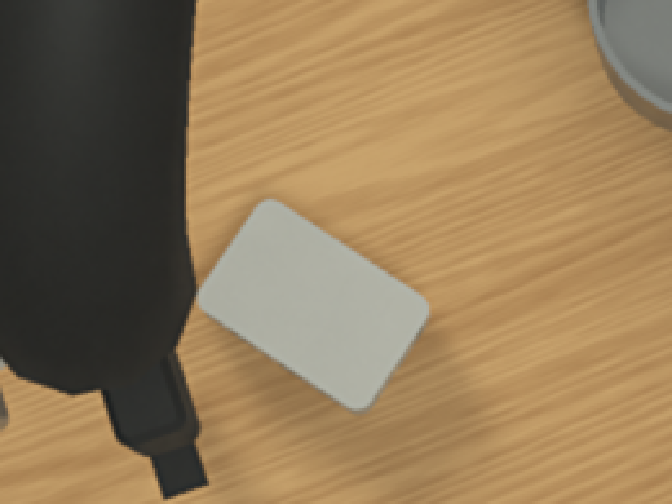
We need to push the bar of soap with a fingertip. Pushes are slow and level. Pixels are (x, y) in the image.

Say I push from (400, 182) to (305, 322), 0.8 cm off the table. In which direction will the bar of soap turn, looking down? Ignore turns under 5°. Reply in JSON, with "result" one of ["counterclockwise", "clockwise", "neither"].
{"result": "neither"}
